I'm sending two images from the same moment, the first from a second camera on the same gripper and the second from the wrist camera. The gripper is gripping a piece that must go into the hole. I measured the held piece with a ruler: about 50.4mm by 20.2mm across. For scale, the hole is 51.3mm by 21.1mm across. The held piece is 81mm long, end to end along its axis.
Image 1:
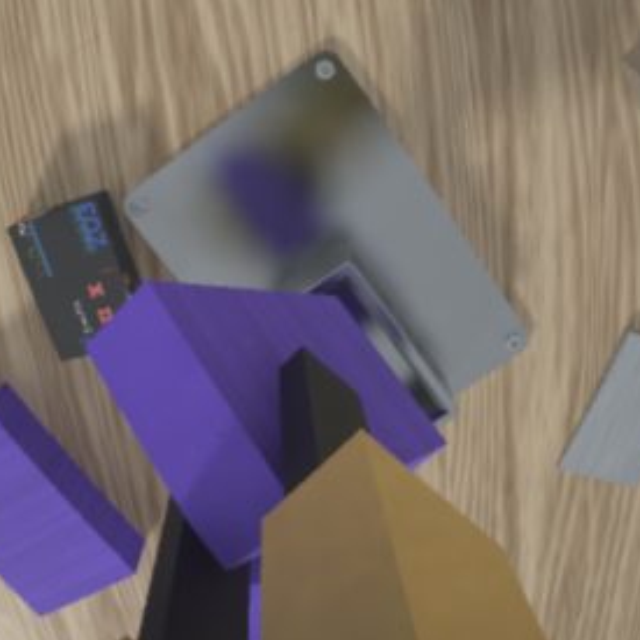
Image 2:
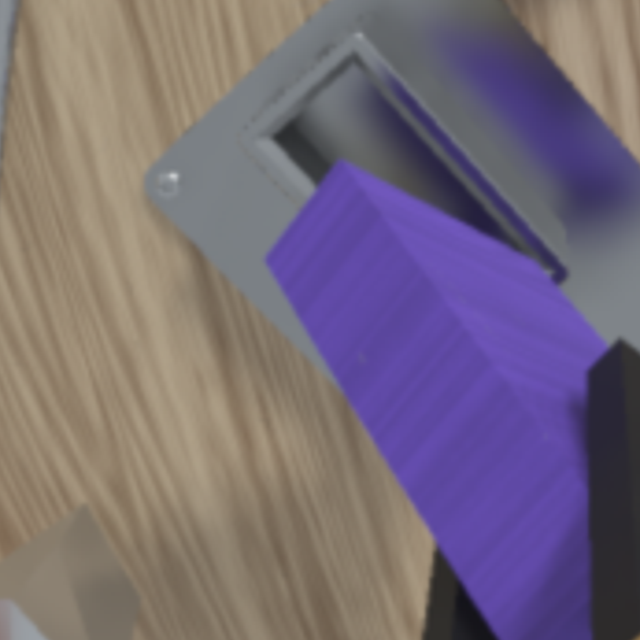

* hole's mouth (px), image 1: (365, 369)
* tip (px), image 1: (363, 390)
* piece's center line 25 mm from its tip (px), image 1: (323, 399)
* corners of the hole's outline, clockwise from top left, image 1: (285, 324), (345, 283), (440, 411), (383, 447)
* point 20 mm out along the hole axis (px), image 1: (371, 401)
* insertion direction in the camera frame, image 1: [0.05, -0.27, 0.96]
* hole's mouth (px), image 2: (404, 206)
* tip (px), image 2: (409, 260)
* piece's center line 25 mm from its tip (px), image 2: (479, 354)
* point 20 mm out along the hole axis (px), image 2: (394, 245)
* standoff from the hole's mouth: 20 mm
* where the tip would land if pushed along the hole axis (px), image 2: (418, 221)
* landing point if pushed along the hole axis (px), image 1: (358, 360)
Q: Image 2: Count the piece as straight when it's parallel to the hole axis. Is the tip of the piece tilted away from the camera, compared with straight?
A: No
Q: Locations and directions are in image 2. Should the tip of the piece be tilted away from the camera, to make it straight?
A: Yes
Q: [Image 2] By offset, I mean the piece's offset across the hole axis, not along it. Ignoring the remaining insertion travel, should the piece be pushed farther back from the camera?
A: No.
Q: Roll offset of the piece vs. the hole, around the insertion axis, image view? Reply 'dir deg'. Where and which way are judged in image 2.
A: ccw 9
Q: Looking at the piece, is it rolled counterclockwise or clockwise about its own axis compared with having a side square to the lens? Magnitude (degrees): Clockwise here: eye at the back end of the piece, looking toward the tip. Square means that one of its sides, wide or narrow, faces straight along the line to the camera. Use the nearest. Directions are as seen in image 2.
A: counterclockwise, 21°
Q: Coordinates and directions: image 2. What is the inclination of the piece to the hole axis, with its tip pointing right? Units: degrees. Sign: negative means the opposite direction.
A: -33
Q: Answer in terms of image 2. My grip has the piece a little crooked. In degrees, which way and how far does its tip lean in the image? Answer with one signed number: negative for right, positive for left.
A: 33°
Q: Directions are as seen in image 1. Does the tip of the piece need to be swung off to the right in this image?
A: No.
